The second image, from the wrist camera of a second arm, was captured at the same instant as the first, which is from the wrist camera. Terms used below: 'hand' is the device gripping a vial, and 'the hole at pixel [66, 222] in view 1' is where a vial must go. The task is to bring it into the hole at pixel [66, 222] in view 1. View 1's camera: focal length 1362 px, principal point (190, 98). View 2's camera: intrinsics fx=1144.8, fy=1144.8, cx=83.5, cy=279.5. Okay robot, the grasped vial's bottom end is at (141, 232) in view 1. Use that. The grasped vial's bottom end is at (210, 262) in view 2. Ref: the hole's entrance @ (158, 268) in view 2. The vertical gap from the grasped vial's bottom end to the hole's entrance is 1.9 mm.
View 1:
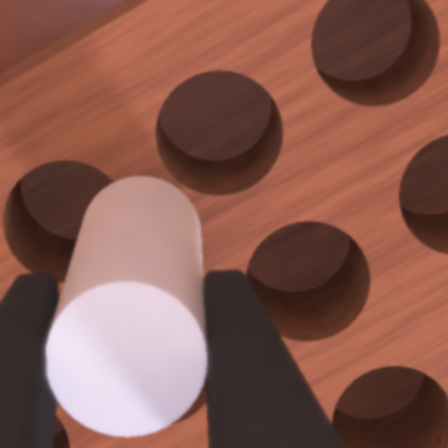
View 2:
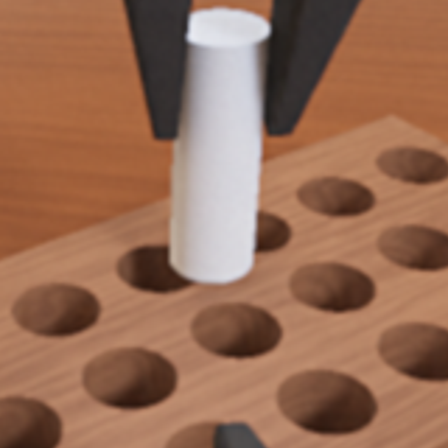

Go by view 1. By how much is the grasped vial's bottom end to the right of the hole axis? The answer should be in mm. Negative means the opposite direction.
12

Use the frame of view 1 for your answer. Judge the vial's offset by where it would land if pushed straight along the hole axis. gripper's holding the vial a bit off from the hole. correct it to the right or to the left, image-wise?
to the left
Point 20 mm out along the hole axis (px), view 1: (55, 258)
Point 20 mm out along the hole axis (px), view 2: (160, 194)
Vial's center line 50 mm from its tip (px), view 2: (221, 60)
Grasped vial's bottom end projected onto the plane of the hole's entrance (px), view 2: (210, 269)
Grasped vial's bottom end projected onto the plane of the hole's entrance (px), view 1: (141, 229)
